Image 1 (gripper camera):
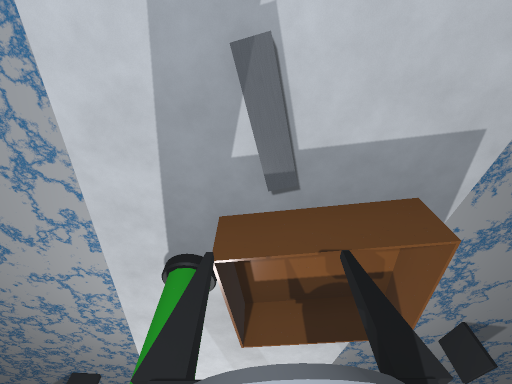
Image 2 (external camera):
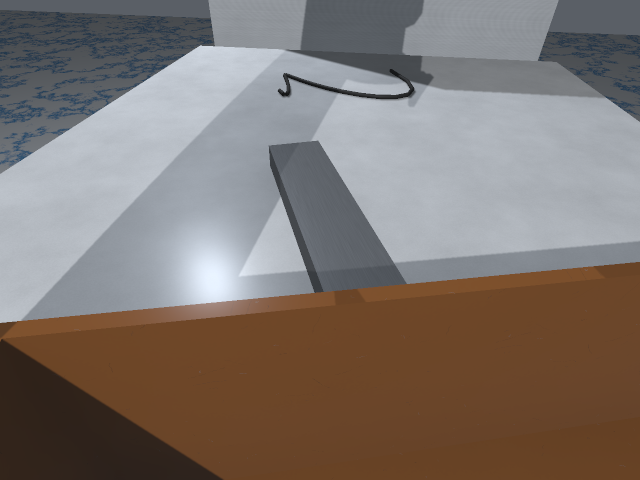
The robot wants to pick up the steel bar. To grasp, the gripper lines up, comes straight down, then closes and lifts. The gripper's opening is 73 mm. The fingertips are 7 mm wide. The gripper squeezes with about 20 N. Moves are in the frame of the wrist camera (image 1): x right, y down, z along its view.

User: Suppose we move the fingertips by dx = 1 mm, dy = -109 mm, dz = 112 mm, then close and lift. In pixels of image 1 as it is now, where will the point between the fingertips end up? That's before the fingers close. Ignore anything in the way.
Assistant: [268, 122]

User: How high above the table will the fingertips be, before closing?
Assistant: 7 mm

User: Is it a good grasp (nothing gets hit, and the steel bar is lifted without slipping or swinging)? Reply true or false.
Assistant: true
